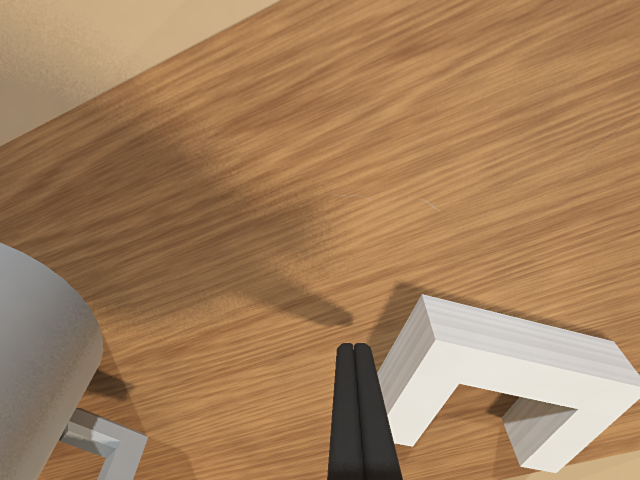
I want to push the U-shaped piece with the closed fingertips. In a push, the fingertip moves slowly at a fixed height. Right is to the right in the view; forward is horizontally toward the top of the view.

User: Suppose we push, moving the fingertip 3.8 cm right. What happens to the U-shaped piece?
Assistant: It slides, and turns clockwise by about 10° (seen from above).

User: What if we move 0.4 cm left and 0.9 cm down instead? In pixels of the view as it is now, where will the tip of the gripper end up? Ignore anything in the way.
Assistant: (340, 328)
